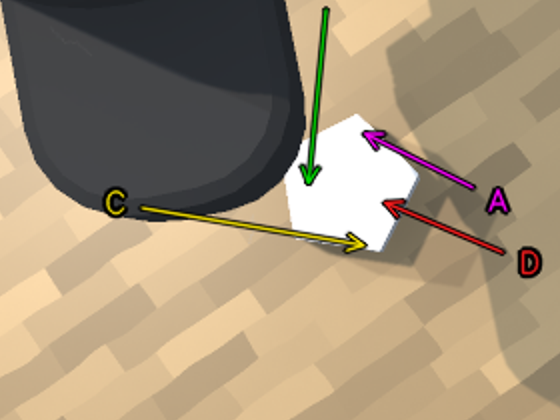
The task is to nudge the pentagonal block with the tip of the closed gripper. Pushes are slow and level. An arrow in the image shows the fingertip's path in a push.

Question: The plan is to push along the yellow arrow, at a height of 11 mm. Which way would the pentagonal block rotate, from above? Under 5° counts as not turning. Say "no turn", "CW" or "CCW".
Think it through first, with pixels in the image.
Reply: The push goes from [141, 208] to [363, 245].
In the image, it goes mostly right.
The center of mass is at [348, 188].
The push's line passes below the center of mass.
Pushing right, below the center of mass, turns it counterclockwise.
Answer: CCW
